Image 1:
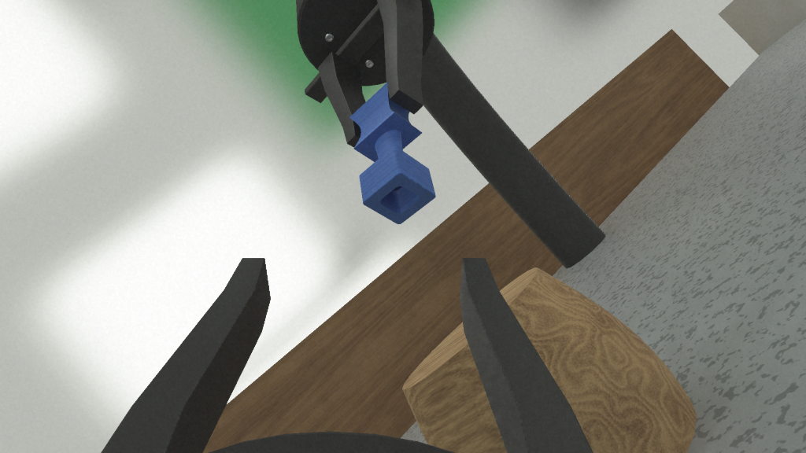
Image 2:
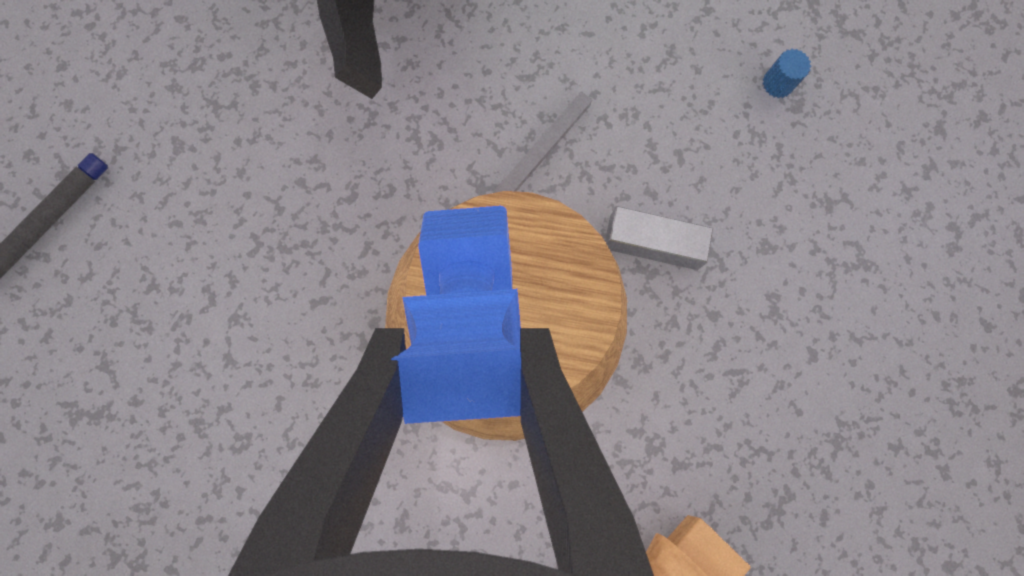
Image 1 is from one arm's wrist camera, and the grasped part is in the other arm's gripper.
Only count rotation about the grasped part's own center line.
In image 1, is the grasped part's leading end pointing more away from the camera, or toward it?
Toward
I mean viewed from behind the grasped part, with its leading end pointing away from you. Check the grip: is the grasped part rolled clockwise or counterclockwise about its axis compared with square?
Counterclockwise
